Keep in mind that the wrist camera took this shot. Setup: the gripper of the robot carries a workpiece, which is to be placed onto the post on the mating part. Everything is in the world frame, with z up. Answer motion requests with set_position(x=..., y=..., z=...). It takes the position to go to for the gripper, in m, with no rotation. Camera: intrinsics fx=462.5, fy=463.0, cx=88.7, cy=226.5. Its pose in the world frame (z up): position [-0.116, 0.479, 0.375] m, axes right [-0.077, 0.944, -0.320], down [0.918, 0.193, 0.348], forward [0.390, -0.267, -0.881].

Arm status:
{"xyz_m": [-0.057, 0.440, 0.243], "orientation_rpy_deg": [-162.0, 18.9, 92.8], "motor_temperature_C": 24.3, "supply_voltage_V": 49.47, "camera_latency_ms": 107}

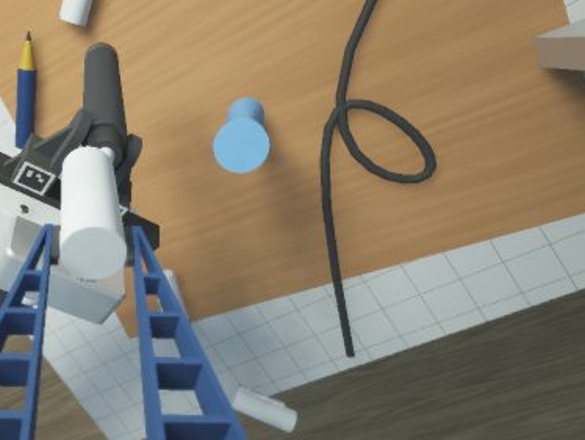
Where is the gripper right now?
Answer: [-0.057, 0.440, 0.243]
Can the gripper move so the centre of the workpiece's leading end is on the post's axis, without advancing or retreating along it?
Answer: set_position(x=-0.057, y=0.447, z=0.241)
